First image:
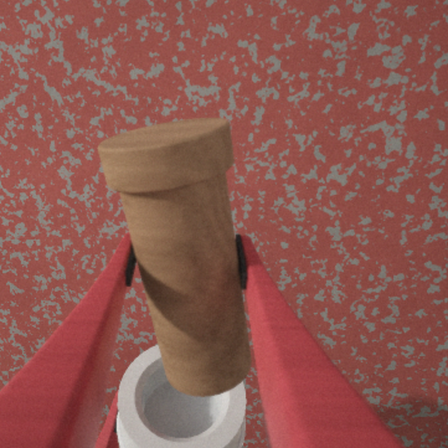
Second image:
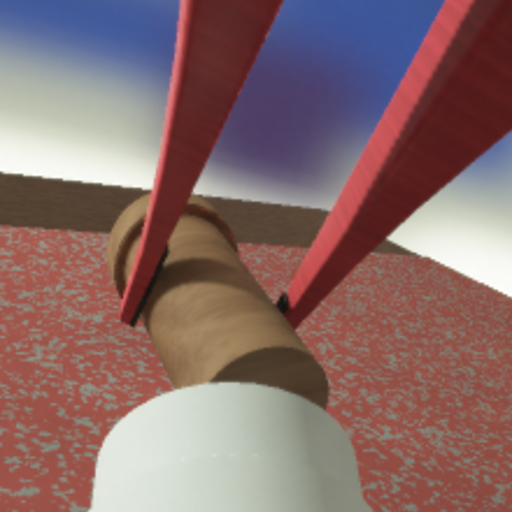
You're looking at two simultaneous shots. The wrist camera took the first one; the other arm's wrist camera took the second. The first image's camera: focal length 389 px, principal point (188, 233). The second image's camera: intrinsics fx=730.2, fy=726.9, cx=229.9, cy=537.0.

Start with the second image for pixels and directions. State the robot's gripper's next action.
Swing the held part's back end 17° right and 6° closer to the camera, pivoting on its tip. Shift the held part 6 mm left and 3 mm closer to the camera. Then slide it straight in.
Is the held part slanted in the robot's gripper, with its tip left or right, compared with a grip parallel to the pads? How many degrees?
Right, 11°
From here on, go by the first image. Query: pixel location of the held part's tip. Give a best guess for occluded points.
(207, 362)
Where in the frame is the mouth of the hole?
(182, 393)
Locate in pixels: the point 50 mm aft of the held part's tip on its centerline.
(174, 188)
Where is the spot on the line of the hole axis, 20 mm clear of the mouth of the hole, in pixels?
(183, 353)
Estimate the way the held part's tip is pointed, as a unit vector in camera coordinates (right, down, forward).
[0.17, 0.90, 0.40]
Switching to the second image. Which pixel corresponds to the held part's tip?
(263, 410)
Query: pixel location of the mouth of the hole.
(226, 481)
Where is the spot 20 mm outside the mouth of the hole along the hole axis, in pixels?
(223, 390)
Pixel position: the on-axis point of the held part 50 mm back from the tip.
(183, 277)
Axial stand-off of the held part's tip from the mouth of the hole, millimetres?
18 mm
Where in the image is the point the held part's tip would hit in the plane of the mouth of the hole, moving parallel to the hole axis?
(269, 490)
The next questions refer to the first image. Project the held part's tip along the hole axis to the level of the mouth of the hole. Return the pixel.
(204, 396)
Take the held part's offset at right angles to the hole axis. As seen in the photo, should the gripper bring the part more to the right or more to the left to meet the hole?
It should bring it more to the left.
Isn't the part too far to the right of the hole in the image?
Yes
